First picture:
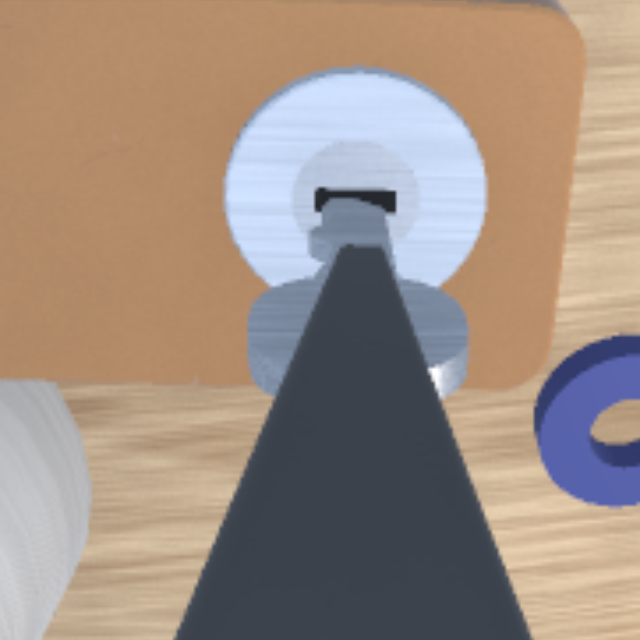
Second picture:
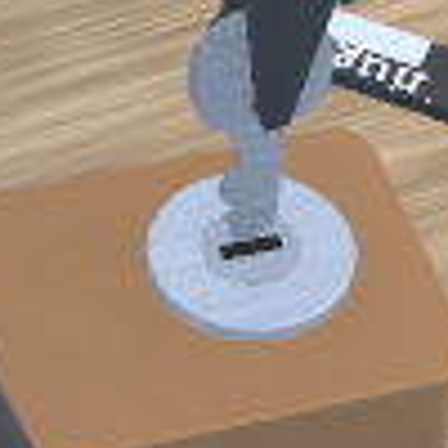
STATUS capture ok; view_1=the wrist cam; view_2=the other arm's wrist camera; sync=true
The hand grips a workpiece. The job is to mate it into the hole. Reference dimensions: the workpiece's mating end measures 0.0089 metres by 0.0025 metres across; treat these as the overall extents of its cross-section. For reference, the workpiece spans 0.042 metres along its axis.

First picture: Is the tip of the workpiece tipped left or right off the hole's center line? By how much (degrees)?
Left, 2.2°

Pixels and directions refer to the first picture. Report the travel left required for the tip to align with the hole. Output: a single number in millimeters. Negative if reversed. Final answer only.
-1.5

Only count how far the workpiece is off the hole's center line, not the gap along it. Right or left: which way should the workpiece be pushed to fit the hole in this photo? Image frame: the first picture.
It should be pushed to the right.

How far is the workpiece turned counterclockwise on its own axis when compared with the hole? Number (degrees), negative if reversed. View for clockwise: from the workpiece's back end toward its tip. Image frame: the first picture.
0.8

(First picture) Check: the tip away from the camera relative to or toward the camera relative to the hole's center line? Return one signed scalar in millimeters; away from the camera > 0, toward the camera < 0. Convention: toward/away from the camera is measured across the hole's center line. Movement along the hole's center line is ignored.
-0.3
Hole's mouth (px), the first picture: (355, 200)
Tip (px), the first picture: (343, 209)
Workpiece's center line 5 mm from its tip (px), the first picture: (344, 225)
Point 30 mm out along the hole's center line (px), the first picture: (360, 329)
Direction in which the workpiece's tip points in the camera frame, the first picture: [-0.14, -0.41, 0.90]
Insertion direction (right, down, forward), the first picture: [-0.10, -0.45, 0.89]
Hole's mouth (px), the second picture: (250, 247)
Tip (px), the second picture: (241, 235)
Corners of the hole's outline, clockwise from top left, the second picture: (217, 246), (278, 233), (284, 248), (223, 260)
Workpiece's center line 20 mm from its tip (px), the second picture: (253, 134)
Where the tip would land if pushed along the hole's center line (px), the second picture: (240, 248)
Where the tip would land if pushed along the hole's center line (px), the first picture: (342, 198)
